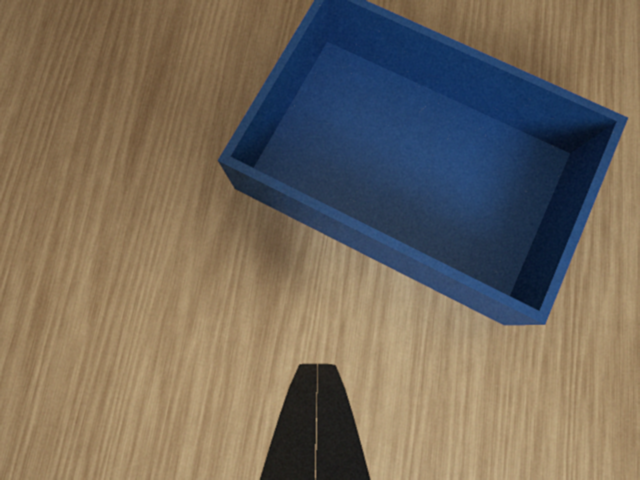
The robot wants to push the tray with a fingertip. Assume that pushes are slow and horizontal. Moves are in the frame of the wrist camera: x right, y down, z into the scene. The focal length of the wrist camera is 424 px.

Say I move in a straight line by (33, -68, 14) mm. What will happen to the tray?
It slides along with almost no turn.

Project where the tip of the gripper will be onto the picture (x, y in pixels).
(393, 201)

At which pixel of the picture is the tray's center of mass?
(412, 161)

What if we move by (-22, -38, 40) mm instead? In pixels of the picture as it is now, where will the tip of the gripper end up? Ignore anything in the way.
(273, 266)

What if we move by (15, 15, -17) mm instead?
(360, 424)

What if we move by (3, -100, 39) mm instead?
(323, 141)

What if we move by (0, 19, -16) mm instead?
(317, 434)
